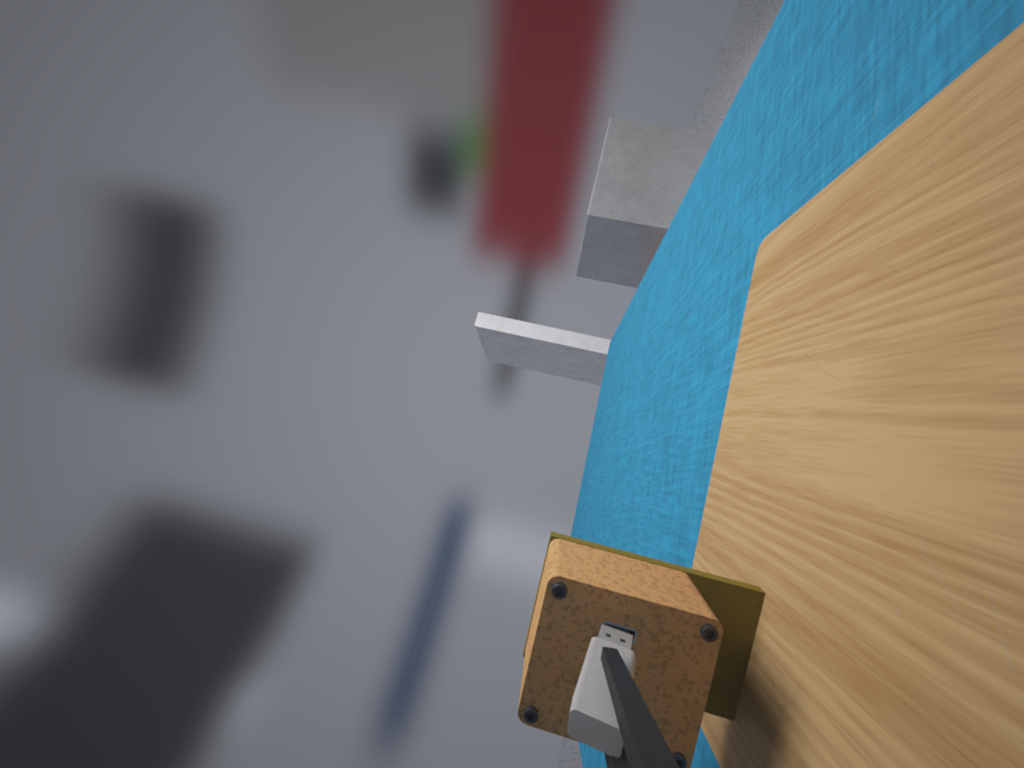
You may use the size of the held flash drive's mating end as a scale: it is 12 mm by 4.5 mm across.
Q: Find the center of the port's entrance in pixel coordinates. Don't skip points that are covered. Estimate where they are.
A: (618, 633)

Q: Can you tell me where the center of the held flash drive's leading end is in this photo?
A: (616, 634)

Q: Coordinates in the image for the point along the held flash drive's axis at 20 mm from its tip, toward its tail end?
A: (609, 668)

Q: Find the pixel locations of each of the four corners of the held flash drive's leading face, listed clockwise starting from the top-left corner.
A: (601, 623), (633, 635), (631, 646), (600, 634)

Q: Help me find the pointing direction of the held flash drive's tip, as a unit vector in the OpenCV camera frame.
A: [0.37, -0.01, 0.93]

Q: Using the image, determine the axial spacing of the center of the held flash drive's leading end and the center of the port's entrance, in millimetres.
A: 8.9

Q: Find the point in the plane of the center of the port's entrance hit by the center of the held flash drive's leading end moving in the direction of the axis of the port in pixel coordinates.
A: (613, 621)

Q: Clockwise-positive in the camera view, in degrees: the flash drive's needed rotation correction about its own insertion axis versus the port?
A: 4°

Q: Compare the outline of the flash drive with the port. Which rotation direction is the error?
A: Counterclockwise

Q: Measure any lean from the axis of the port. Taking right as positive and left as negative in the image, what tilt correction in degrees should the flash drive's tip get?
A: -15°

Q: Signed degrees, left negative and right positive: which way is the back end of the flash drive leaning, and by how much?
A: -15°

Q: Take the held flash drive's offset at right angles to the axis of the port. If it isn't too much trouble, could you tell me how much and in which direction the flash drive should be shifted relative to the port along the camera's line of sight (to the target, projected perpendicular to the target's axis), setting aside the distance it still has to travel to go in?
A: 5.0 mm away from the camera

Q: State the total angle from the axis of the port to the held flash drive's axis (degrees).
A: 15
